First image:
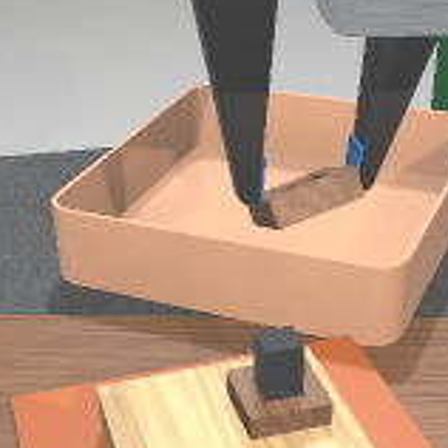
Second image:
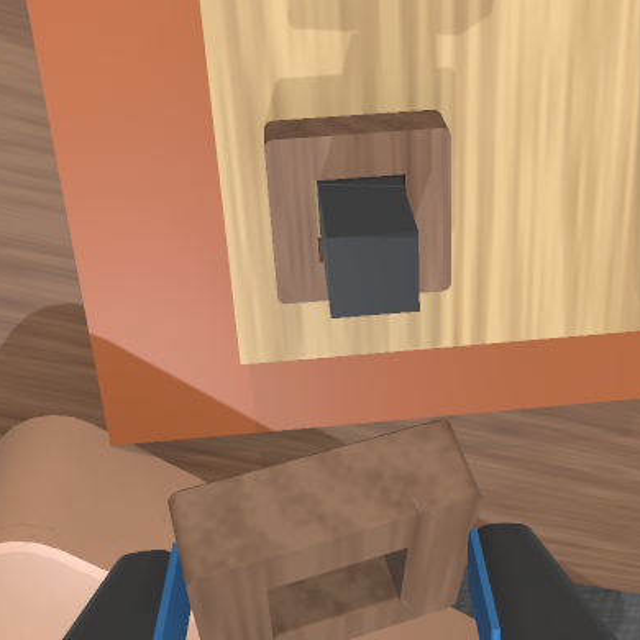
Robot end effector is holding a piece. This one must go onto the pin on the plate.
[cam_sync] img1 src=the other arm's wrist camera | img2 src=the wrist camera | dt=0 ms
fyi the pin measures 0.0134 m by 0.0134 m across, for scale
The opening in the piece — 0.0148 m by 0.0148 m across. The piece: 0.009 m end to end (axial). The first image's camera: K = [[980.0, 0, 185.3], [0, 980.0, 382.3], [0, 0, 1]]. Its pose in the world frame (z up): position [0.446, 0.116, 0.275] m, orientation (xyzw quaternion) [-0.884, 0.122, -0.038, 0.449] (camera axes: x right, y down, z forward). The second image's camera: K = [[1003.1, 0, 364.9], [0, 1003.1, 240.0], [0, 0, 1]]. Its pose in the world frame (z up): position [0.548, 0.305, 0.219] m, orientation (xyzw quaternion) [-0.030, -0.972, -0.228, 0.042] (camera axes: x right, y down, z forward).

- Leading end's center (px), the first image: (307, 211)
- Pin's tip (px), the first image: (279, 339)
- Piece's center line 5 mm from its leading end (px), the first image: (302, 196)
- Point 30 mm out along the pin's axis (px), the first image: (280, 261)
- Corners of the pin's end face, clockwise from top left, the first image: (254, 332), (291, 325), (305, 346), (266, 353)
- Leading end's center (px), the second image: (313, 516)
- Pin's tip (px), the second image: (373, 275)
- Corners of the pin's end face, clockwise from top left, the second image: (325, 238), (418, 231), (419, 311), (330, 318)
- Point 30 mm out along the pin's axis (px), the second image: (399, 393)
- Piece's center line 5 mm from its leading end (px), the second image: (326, 558)
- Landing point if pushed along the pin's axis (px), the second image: (299, 323)
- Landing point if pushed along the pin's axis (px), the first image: (304, 322)
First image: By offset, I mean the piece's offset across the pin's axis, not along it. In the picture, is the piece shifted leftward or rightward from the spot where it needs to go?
It's shifted rightward.
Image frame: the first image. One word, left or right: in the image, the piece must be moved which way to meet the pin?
left
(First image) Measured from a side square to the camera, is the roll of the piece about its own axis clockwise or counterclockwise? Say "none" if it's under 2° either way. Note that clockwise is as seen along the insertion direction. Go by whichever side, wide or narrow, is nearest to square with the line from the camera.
Counterclockwise
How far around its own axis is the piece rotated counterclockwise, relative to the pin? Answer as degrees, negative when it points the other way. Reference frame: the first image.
1
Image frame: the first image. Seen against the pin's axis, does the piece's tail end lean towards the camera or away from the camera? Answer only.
Away
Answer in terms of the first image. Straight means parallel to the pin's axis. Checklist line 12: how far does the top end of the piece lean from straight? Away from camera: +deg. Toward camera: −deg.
18°
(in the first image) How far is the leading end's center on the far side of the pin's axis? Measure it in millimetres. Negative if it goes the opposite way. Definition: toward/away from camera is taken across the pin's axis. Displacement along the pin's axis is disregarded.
11
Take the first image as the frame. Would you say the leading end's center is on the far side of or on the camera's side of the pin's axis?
Far side
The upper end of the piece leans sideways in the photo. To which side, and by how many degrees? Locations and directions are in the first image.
Left, 20°
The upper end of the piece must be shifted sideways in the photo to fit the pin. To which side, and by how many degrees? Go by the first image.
Right, 20°
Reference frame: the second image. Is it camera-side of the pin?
No.
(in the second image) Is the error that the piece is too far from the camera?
Yes
